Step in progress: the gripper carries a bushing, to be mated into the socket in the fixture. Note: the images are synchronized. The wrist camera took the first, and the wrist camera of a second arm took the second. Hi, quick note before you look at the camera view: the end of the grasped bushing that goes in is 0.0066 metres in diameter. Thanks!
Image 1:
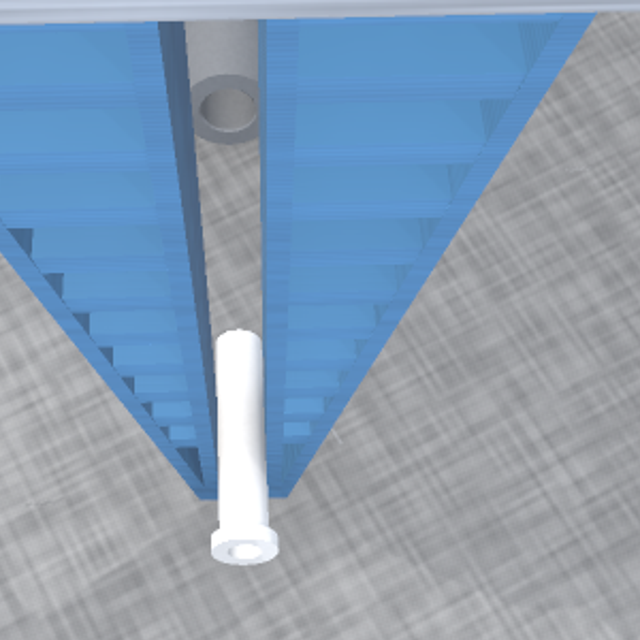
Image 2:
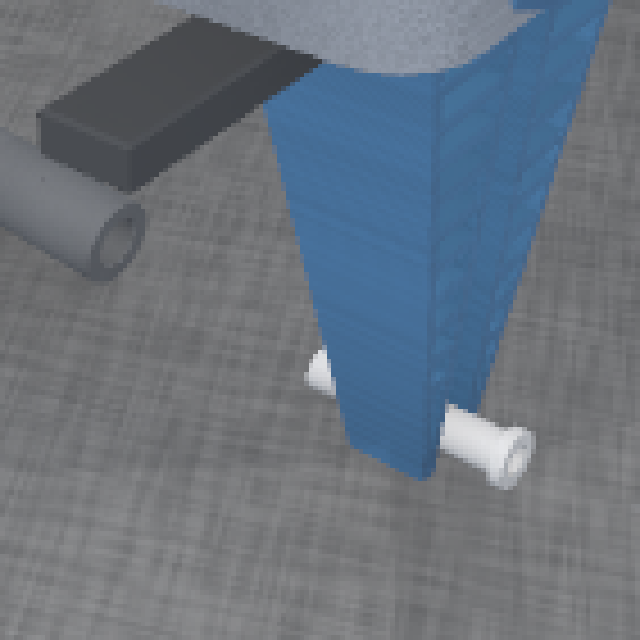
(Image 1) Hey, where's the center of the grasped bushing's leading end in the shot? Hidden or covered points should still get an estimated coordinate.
(238, 344)

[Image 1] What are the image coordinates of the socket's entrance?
(228, 111)

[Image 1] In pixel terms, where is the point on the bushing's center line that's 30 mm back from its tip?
(244, 532)

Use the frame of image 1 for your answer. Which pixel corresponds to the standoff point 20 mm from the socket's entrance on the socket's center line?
(232, 223)

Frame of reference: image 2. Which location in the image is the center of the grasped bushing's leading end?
(319, 366)

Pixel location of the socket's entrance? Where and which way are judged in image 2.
(117, 243)

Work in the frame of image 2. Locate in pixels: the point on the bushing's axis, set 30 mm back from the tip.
(499, 452)

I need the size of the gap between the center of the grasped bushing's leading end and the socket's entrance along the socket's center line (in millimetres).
39.4 mm

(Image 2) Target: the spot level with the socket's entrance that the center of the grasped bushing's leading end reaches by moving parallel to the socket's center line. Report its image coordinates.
(118, 248)

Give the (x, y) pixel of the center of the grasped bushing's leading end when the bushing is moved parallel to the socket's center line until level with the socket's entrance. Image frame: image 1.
(230, 116)

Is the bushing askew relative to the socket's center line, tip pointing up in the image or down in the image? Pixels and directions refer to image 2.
Down

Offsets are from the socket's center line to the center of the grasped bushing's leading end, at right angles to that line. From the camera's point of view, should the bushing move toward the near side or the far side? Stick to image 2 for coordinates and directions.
Toward the near side.

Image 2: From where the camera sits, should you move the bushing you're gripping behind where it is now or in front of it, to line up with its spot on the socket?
In front

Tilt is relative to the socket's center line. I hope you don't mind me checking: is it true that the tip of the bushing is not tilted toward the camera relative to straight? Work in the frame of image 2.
Yes

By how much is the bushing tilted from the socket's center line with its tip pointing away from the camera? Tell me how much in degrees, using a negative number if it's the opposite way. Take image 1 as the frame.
7

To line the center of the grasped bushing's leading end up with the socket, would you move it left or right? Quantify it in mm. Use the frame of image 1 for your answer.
Left, 0.2 mm

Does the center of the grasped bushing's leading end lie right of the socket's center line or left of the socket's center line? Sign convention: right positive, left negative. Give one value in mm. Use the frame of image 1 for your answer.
0.2
